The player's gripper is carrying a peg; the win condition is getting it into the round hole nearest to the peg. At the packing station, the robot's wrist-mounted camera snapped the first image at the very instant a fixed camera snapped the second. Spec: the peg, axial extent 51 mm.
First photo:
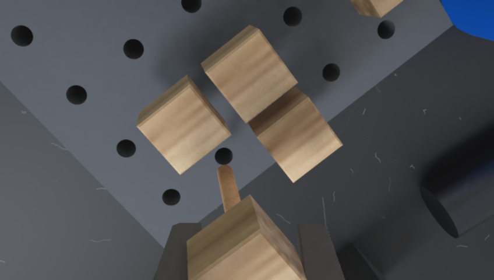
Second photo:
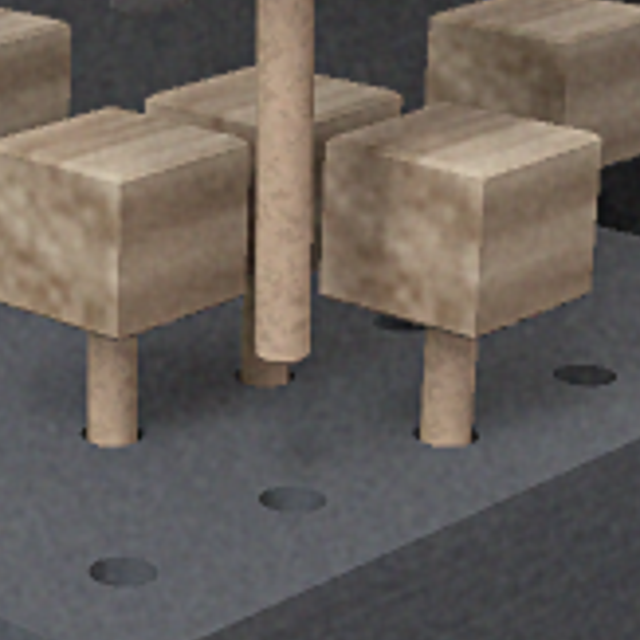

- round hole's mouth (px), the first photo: (223, 156)
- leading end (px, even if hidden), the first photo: (224, 171)
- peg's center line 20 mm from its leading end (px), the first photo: (232, 204)
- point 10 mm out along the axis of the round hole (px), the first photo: (228, 168)
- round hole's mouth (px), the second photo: (292, 499)
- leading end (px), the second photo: (282, 356)
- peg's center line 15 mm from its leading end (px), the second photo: (284, 177)
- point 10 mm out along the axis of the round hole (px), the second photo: (296, 384)
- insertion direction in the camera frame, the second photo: [0.05, 0.93, 0.35]
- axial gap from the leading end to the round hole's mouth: 12.4 mm
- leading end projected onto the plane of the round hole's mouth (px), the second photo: (277, 500)
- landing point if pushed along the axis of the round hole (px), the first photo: (219, 156)
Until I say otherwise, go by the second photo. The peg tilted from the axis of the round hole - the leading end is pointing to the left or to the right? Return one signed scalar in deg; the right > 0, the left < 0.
1
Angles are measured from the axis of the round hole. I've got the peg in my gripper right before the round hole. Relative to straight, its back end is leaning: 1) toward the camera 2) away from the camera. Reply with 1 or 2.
1
